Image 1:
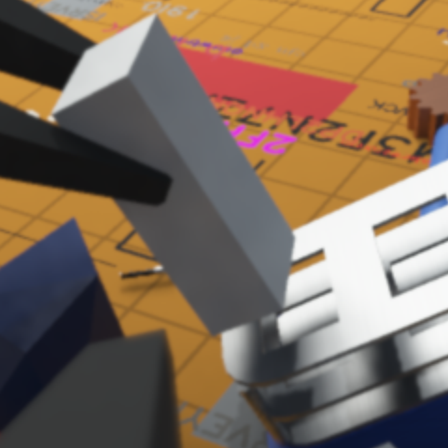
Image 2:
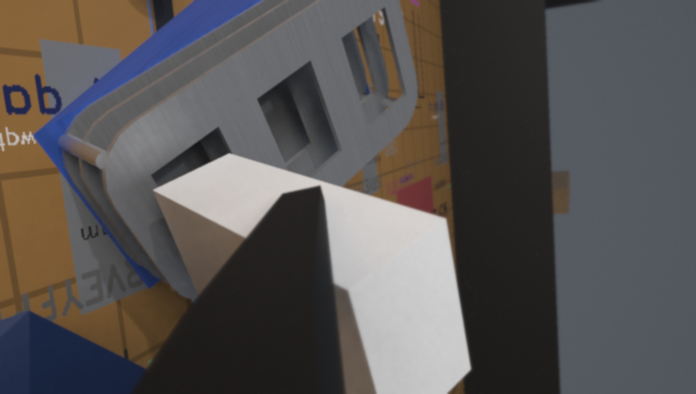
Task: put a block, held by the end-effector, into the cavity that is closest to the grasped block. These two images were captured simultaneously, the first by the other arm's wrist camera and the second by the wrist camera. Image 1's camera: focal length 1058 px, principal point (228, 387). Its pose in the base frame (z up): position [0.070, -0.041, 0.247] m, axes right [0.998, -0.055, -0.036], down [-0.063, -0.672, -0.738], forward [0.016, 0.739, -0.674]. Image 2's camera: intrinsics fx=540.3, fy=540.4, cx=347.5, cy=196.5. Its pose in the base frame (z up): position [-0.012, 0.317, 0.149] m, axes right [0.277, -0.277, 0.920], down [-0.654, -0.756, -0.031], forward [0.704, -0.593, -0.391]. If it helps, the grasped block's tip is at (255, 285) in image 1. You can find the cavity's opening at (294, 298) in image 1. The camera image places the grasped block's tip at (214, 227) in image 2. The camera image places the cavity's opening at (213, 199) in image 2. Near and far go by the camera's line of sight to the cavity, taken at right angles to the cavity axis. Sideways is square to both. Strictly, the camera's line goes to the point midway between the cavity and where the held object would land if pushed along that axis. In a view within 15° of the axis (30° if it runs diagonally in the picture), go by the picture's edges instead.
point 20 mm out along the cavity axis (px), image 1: (267, 253)
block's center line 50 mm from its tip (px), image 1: (169, 158)
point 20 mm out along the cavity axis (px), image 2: (250, 216)
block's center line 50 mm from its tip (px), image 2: (314, 280)
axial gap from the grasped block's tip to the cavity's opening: 11.3 mm
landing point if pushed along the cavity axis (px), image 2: (194, 217)
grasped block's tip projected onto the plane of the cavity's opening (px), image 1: (271, 310)
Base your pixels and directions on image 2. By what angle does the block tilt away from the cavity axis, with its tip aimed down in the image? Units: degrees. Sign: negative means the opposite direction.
0
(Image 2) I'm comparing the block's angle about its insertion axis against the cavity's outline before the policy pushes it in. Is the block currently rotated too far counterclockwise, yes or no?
No.
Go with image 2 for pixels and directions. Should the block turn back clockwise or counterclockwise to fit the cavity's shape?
counterclockwise
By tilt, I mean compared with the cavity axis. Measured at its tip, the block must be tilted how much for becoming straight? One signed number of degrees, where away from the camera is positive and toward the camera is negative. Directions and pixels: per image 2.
-7°
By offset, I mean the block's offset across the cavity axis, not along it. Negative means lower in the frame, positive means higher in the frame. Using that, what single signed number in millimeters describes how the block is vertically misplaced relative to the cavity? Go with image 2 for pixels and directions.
-7.7 mm
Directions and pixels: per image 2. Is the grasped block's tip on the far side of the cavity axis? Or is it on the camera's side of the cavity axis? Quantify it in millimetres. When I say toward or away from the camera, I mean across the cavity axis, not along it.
camera's side, 3.2 mm
